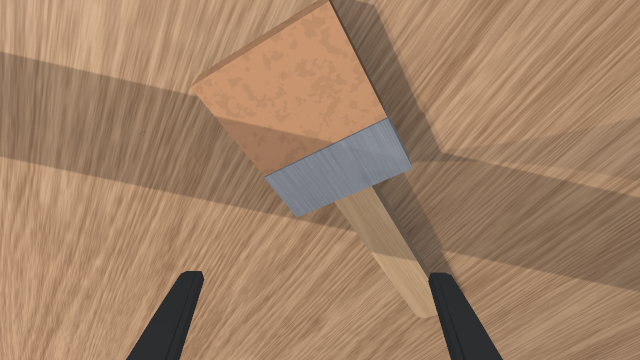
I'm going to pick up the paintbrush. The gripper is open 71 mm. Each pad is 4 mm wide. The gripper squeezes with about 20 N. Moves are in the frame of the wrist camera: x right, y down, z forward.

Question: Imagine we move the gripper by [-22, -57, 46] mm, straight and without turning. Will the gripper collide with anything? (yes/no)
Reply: yes
